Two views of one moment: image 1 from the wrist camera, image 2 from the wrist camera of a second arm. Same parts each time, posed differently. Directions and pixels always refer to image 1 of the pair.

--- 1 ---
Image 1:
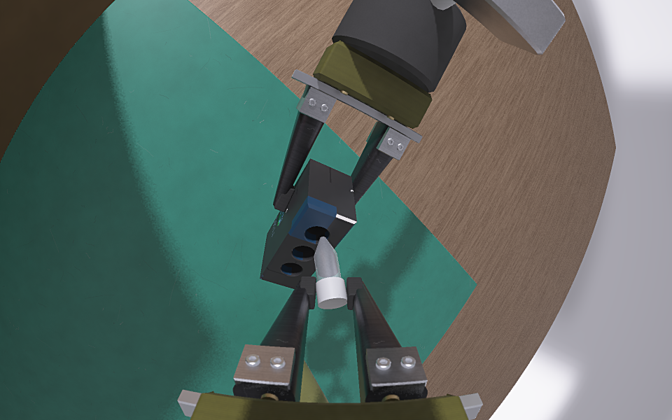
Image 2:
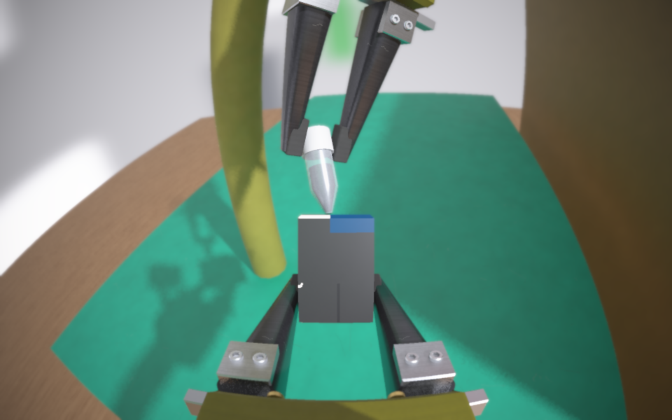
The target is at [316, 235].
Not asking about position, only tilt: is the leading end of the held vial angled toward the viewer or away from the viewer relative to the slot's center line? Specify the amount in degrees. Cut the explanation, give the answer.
9° toward
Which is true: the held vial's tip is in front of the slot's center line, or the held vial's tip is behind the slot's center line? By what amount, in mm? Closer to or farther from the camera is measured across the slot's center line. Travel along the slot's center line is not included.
1.1 mm behind
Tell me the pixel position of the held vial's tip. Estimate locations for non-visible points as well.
[322, 238]
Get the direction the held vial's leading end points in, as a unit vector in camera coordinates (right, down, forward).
[-0.15, -0.78, 0.61]

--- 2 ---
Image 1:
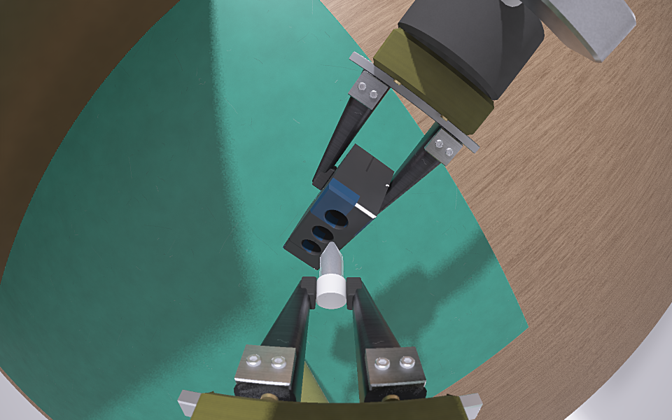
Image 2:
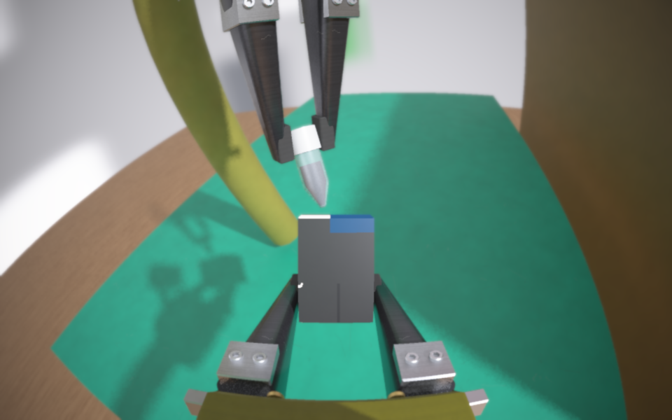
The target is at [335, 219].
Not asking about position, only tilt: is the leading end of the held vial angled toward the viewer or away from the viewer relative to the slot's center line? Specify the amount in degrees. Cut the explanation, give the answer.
11° away
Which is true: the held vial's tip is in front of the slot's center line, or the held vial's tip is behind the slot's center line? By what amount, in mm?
15.1 mm behind
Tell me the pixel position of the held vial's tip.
[331, 243]
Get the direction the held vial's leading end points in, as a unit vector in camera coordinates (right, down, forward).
[0.00, -0.64, 0.77]

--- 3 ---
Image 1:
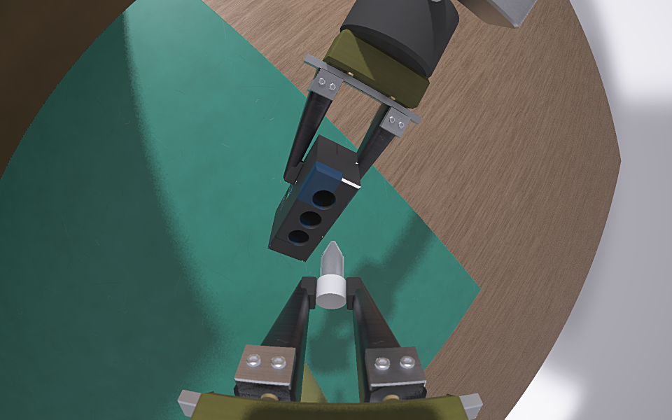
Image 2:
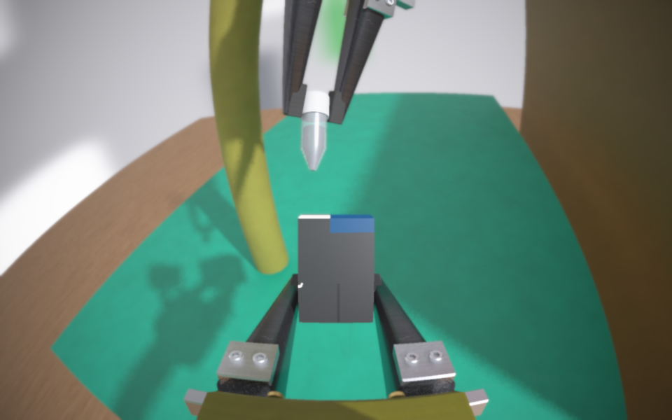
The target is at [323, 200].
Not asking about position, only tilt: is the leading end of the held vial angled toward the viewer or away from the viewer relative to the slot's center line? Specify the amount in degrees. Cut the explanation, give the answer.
2° toward
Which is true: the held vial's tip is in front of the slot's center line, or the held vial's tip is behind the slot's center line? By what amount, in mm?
14.0 mm behind
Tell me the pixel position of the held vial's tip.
[333, 242]
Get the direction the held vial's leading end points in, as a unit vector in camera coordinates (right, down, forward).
[0.02, -0.66, 0.75]

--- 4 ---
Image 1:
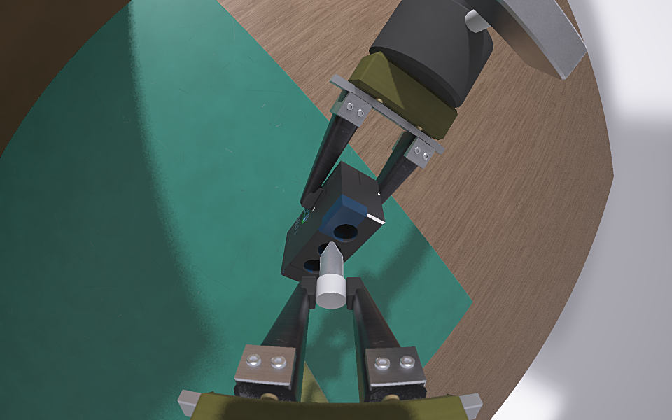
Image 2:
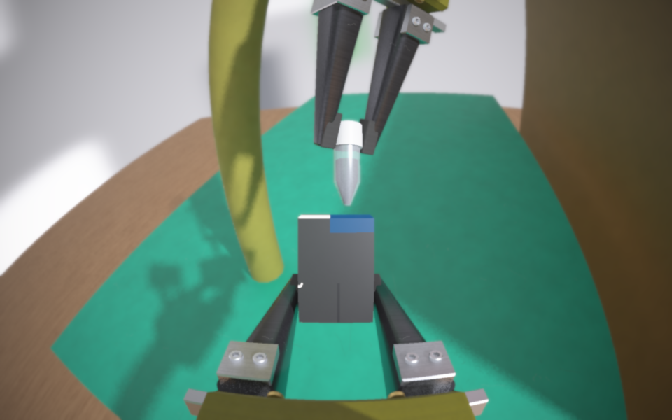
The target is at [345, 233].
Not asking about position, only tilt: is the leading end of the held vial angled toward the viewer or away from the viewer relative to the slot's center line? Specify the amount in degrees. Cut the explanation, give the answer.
0°
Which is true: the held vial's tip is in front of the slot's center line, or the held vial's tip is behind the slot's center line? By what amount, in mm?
3.2 mm behind
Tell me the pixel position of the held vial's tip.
[331, 243]
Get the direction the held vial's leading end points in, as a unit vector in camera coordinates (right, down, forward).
[0.00, -0.64, 0.77]

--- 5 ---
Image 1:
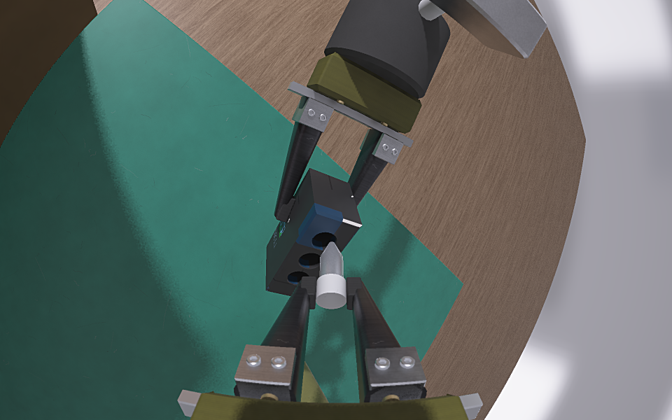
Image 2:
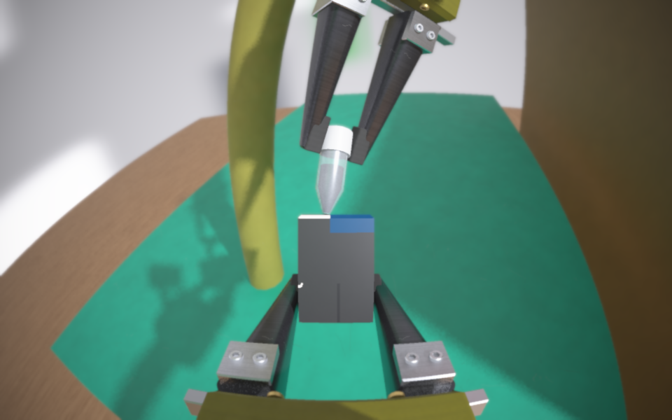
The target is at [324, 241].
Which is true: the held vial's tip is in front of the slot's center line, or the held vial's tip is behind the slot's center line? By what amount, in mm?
2.1 mm behind
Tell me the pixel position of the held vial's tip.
[331, 243]
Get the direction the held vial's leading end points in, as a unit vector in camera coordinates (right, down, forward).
[0.00, -0.64, 0.77]

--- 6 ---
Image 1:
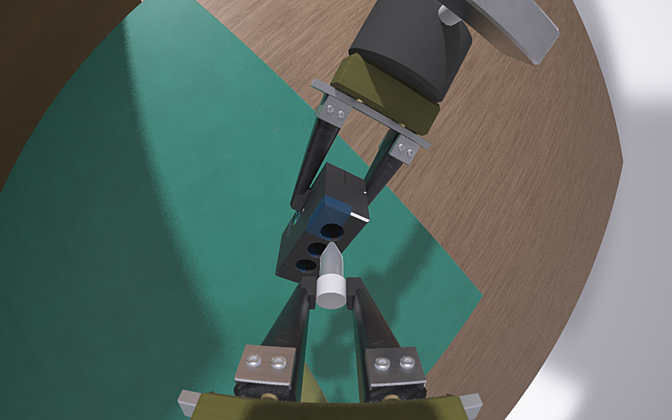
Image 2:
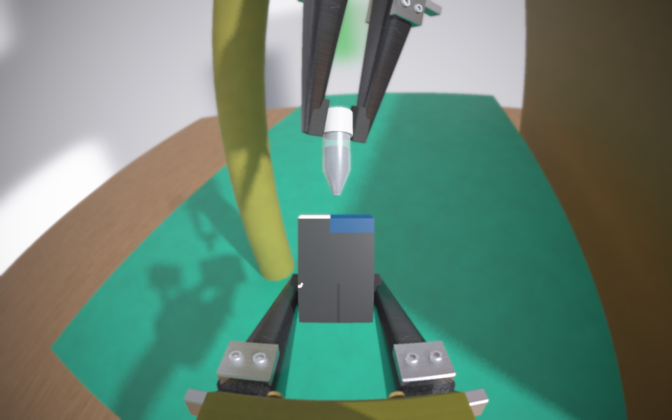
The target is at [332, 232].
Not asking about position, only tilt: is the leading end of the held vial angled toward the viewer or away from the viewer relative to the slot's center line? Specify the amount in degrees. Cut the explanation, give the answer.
0°
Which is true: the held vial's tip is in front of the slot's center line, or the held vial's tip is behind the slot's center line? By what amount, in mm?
0.0 mm
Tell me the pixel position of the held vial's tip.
[331, 243]
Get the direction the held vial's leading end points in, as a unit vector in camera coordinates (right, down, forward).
[0.00, -0.64, 0.77]
